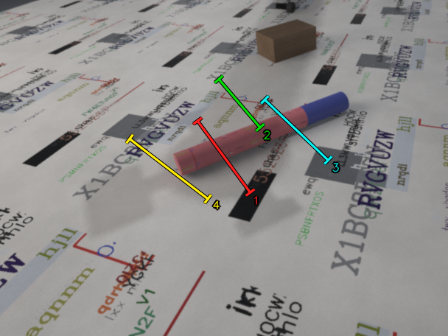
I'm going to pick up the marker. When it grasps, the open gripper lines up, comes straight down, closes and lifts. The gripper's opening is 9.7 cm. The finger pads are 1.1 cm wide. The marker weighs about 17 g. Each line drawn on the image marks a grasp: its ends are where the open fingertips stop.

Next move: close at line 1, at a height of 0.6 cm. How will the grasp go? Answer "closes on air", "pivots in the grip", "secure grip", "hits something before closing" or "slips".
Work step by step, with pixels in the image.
Open fingertips: (197, 120) and (250, 192)
Way in: clear.
The fingers overlap it by 1.0 cm from their tips.
Width at the pads: 1.5 cm
Once gripped, the pads press on it head-on.
Weight: about 17 g
Center of mass: (268, 129), 4.0 cm horizontally from the middle of where it's gripped
The pads can hold that.
Answer: secure grip
